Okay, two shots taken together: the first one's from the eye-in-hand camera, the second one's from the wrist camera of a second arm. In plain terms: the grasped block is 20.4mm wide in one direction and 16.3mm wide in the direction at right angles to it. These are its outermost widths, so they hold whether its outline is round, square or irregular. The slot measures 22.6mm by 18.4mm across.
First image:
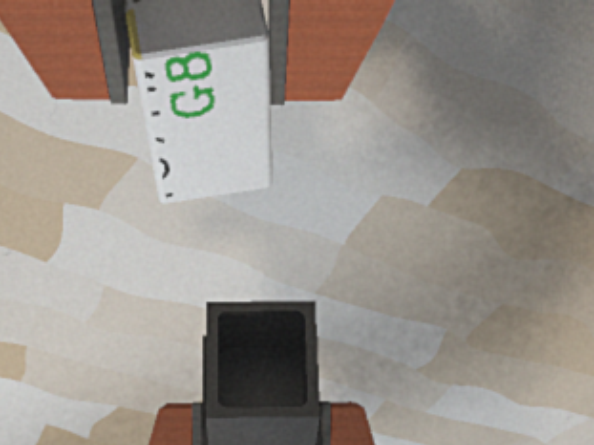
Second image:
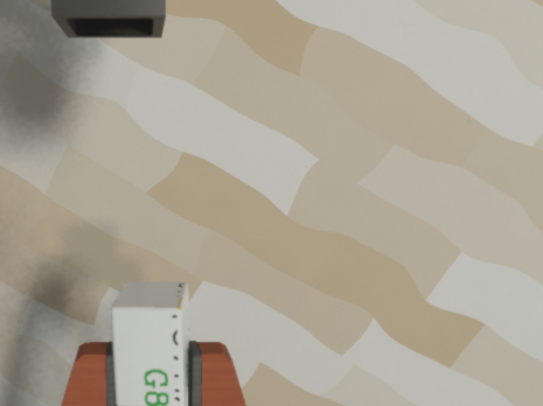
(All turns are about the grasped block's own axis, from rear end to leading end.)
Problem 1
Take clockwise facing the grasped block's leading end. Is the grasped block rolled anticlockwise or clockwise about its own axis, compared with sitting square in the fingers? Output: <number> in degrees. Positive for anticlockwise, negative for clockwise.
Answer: -9

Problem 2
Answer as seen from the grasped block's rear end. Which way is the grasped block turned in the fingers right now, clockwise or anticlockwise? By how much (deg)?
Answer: 9° anticlockwise

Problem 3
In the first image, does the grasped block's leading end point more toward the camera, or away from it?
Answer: away

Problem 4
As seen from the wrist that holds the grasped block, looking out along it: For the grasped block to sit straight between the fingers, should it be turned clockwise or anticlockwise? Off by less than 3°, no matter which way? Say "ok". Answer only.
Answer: clockwise
